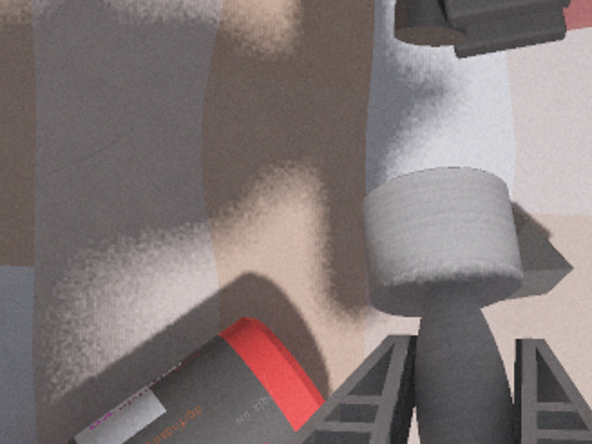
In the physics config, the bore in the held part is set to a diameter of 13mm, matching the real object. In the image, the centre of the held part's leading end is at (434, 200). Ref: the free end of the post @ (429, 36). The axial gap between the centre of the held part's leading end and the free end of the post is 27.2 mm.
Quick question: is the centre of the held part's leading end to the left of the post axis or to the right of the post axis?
right
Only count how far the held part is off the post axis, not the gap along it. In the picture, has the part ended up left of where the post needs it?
No
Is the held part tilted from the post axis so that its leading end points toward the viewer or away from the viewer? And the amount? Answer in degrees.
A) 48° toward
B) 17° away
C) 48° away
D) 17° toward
B
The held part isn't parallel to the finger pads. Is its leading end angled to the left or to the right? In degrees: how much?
11° left
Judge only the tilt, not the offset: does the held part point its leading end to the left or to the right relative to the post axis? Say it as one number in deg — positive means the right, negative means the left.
-9
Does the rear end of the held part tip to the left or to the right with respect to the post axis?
right
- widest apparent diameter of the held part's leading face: 149 px
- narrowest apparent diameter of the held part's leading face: 61 px
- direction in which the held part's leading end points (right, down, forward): [-0.15, -0.88, 0.46]
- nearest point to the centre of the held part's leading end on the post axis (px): (422, 199)
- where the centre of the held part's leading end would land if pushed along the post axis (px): (441, 37)
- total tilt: 19°
